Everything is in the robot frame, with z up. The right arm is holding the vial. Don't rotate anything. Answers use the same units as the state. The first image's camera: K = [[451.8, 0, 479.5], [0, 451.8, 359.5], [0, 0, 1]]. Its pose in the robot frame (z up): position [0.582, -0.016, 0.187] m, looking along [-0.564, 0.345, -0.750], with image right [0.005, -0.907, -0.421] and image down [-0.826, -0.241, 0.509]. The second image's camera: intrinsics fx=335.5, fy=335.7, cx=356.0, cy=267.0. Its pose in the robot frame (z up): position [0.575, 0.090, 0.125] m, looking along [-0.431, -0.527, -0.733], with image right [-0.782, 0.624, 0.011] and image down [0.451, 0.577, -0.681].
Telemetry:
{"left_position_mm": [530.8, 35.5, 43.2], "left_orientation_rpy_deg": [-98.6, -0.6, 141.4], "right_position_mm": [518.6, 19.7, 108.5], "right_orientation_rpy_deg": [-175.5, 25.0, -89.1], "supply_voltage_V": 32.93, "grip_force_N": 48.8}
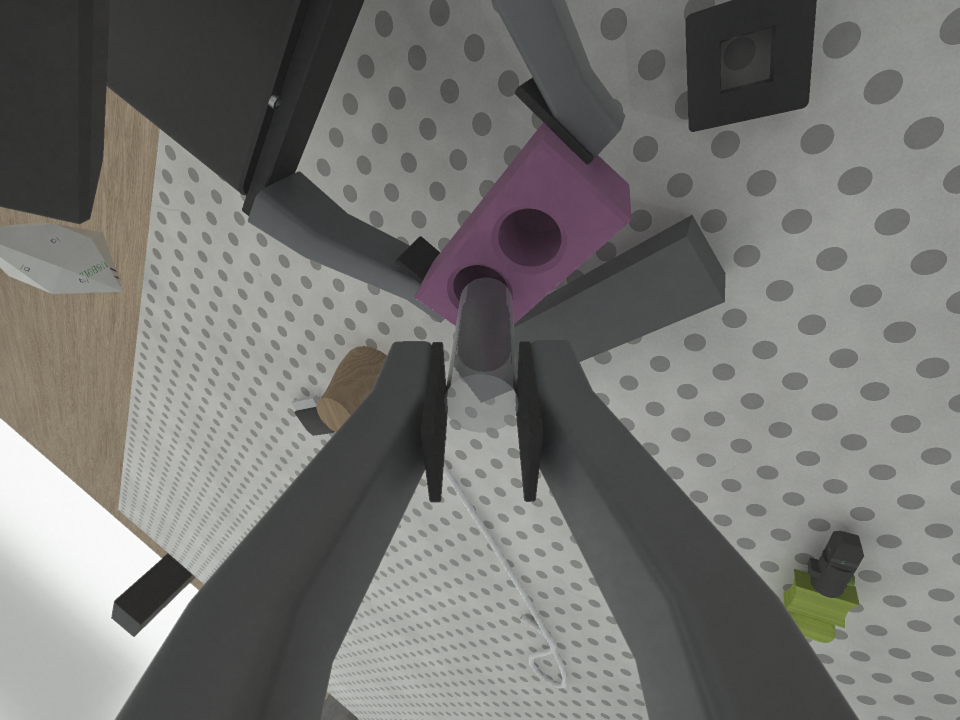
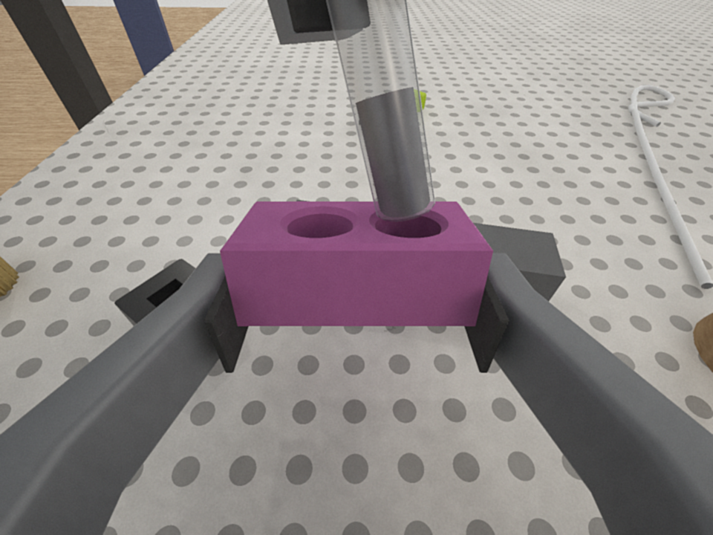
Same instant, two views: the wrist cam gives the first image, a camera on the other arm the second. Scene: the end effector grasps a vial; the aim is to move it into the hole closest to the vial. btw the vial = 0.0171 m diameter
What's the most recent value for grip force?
48.8 N

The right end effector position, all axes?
[518.6, 19.7, 108.5]

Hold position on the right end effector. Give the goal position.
[518.6, 19.7, 108.5]
